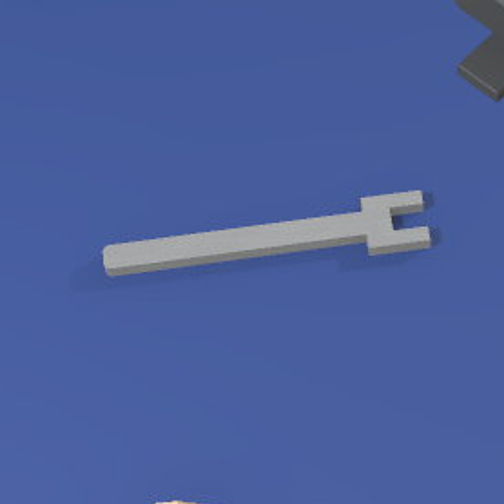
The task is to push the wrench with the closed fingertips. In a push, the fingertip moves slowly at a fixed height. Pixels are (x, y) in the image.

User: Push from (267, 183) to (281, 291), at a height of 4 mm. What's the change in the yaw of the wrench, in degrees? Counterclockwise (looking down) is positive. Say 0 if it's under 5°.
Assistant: 35
